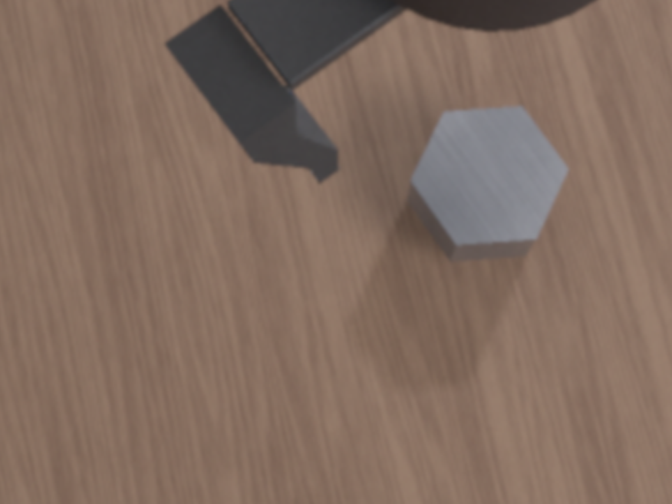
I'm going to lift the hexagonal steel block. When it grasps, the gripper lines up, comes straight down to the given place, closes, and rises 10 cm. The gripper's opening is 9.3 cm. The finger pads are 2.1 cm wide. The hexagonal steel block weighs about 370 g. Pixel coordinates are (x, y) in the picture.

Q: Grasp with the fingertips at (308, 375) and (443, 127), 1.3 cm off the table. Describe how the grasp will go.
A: A finger hits the hexagonal steel block on the way in.
